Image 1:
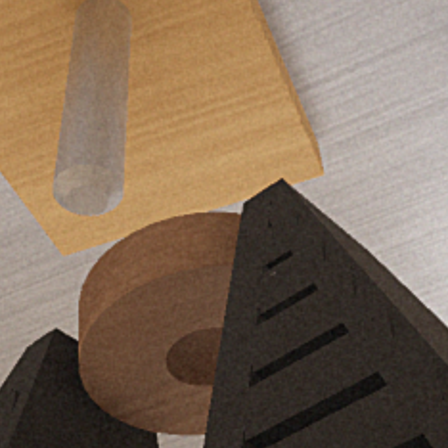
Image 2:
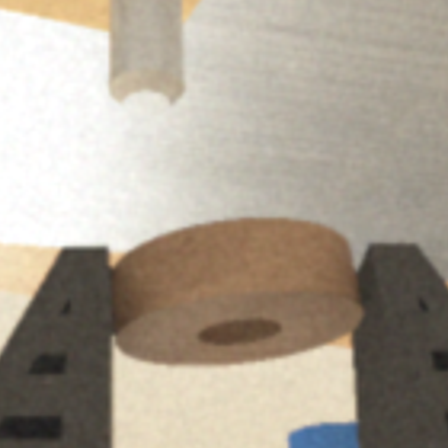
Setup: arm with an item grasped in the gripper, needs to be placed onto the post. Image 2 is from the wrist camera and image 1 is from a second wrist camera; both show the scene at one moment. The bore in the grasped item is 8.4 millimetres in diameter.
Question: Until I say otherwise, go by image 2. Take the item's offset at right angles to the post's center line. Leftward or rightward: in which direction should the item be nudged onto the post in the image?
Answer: Leftward
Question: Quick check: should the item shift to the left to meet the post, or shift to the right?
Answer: It should shift to the left.
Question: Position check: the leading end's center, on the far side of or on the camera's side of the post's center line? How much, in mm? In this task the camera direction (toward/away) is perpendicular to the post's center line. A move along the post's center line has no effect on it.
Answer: 9.1 mm to the far side
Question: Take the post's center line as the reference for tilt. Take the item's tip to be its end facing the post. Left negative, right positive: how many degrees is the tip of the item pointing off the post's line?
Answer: -4°
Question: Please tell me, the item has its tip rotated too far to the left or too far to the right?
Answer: Too far to the left.
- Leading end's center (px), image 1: [202, 300]
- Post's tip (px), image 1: [87, 200]
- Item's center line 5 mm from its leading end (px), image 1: [208, 340]
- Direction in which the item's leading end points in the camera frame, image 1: [-0.12, -0.60, 0.79]
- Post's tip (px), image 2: [146, 103]
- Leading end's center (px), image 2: [230, 263]
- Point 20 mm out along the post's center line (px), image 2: [147, 296]
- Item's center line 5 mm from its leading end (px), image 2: [236, 312]
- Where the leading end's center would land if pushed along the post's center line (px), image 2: [224, 144]
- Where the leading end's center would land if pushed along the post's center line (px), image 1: [198, 203]
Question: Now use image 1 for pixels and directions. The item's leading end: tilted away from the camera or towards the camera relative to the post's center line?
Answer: Away
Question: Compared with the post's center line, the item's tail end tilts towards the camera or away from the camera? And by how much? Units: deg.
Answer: 2° towards
